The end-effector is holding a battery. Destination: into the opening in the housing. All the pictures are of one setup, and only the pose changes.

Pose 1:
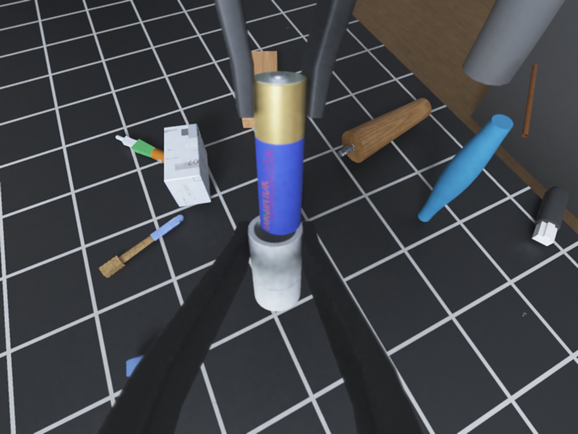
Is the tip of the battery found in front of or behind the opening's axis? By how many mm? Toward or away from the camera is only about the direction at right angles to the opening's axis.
behind, 3.6 mm

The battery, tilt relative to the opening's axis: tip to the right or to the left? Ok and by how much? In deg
left, 0.7°

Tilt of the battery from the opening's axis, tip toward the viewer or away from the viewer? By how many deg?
toward, 1.1°
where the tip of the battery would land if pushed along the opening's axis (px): [280, 223]
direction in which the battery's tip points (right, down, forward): [-0.01, 0.79, 0.61]
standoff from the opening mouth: 0.9 mm

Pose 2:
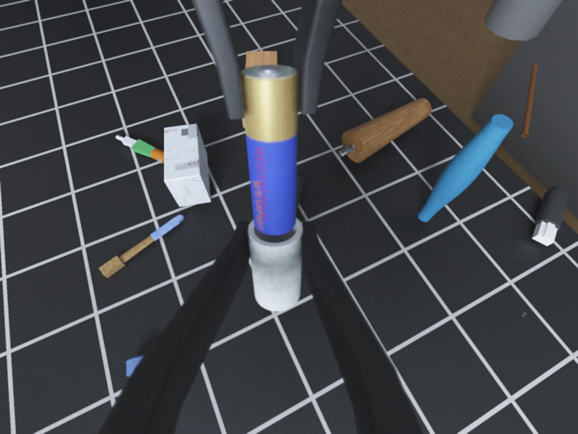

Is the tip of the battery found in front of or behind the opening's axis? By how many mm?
0.0 mm

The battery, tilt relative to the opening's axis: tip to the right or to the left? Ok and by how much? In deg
0.0°

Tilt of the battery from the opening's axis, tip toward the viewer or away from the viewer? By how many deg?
0.0°
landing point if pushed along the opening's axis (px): [275, 228]
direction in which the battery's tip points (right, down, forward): [0.00, 0.78, 0.63]
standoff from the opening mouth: 4.3 mm

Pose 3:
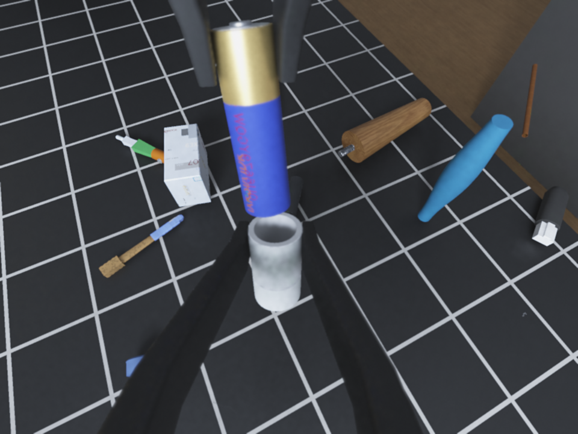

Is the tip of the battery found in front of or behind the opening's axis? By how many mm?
in front, 4.7 mm

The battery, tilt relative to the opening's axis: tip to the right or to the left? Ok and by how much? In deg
right, 4.7°

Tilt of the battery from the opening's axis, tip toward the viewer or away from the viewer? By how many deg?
toward, 3.5°
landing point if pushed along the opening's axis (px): [269, 234]
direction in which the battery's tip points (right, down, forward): [0.09, 0.81, 0.58]
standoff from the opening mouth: 18.5 mm

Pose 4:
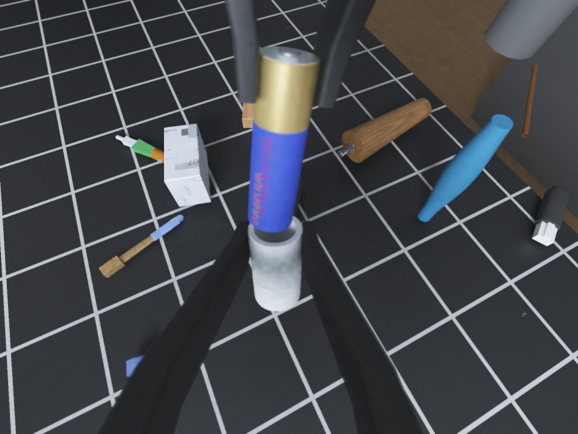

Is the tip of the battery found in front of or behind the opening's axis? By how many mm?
in front, 5.7 mm

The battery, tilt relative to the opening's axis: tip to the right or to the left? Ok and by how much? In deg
left, 7.1°

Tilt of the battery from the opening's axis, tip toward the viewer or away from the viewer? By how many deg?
away, 2.4°
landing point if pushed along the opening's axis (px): [271, 235]
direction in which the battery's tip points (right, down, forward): [-0.13, 0.75, 0.65]
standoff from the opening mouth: 11.8 mm

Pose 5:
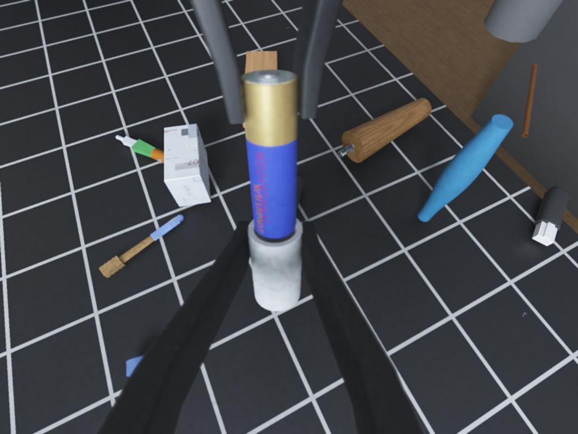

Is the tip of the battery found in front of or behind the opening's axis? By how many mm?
in front, 0.4 mm

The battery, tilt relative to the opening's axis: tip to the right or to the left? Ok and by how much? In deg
right, 0.1°

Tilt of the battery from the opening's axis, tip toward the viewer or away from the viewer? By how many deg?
toward, 0.2°
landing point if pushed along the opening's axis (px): [275, 228]
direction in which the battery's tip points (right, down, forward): [0.00, 0.78, 0.63]
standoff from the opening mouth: 2.6 mm

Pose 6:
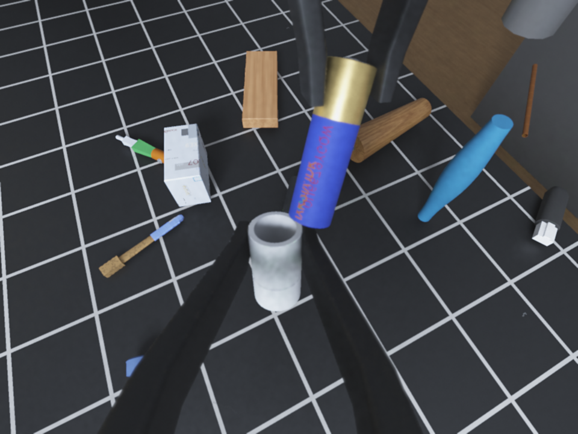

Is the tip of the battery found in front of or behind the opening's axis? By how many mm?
in front, 2.0 mm

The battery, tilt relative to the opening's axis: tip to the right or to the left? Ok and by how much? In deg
left, 12.4°

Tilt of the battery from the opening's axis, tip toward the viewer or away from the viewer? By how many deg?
toward, 16.7°
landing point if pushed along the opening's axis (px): [308, 230]
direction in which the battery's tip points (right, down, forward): [-0.22, 0.90, 0.37]
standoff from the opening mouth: 7.8 mm

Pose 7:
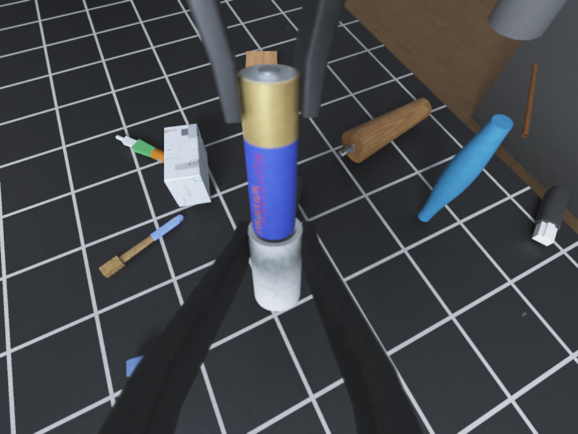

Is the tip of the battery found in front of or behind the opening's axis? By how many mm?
in front, 4.2 mm

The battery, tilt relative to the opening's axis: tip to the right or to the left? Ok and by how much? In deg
left, 0.4°

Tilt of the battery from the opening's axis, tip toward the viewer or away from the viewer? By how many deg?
away, 3.4°
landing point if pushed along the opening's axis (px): [274, 233]
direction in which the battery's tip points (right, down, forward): [-0.01, 0.74, 0.67]
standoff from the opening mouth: 6.0 mm

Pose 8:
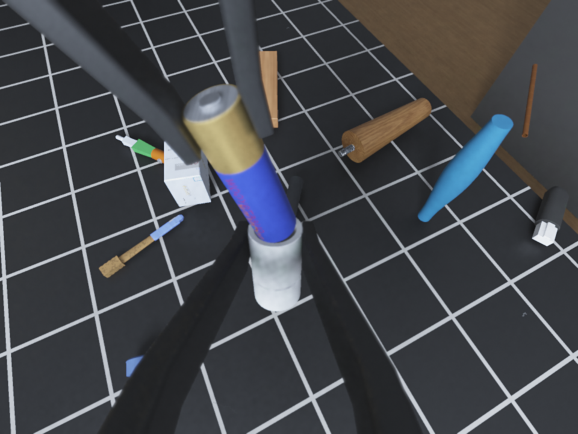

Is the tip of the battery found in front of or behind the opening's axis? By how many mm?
in front, 2.3 mm

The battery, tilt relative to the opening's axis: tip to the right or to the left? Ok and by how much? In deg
right, 16.3°

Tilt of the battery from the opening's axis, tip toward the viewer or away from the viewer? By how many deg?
away, 13.2°
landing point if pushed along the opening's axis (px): [276, 231]
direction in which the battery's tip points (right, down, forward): [0.27, 0.58, 0.77]
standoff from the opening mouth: 4.1 mm
